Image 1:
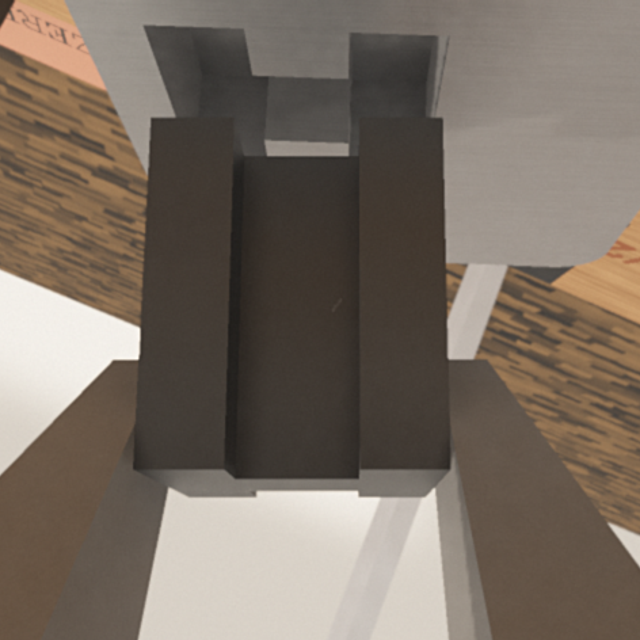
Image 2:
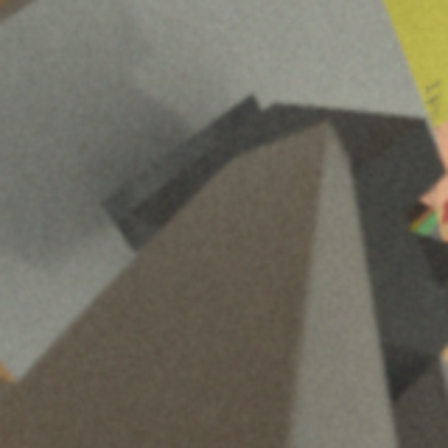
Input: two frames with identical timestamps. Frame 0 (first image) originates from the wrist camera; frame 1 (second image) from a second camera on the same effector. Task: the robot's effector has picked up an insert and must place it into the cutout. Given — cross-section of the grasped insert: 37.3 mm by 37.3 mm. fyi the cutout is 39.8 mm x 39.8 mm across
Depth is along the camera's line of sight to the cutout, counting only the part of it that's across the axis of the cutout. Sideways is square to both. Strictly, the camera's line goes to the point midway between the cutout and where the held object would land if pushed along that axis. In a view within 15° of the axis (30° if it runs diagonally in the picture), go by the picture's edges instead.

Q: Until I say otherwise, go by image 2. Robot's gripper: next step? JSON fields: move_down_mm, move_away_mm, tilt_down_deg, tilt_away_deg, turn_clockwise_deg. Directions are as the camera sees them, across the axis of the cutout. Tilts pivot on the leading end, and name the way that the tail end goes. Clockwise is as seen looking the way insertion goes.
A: {"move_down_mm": 0.3, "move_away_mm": 0.6, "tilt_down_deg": 2, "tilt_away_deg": 1, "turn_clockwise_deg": 0}
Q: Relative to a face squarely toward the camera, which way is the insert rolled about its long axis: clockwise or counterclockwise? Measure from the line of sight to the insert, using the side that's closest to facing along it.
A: Clockwise
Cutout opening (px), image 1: [303, 111]
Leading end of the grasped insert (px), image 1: [304, 180]
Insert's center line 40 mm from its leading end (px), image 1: [301, 449]
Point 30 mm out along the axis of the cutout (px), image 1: [293, 300]
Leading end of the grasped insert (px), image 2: [246, 230]
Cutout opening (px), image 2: [223, 221]
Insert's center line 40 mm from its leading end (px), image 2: [368, 277]
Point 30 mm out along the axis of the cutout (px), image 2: [298, 256]
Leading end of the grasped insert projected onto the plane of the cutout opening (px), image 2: [221, 218]
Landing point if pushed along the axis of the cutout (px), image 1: [308, 111]
